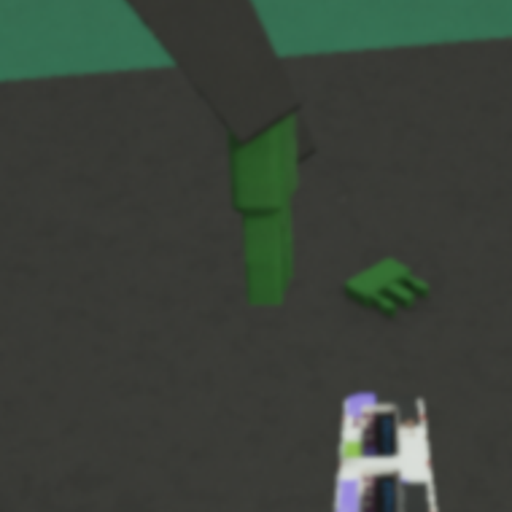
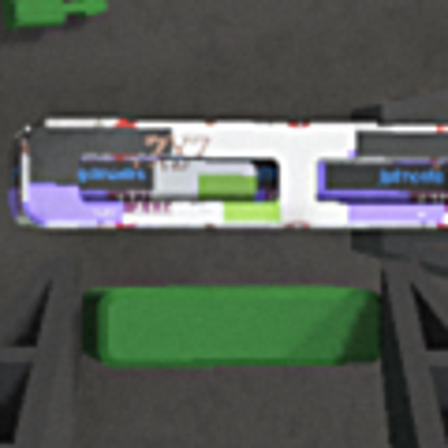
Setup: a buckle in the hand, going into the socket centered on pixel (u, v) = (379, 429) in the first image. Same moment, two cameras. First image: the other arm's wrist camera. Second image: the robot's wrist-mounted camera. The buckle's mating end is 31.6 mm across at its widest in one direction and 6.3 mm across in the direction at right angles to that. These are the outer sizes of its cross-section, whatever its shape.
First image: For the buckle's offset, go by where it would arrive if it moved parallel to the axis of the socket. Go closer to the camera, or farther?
Closer.

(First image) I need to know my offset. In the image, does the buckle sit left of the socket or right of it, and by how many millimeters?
Left of it, 20.1 mm
